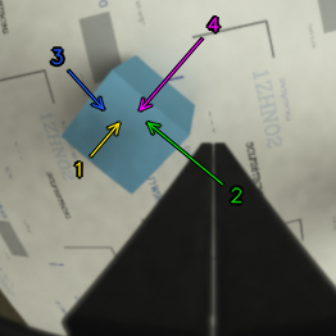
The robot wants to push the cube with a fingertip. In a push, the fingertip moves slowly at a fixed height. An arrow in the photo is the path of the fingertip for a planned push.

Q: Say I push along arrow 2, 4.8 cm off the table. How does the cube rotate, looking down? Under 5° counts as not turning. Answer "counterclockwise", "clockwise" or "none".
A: counterclockwise
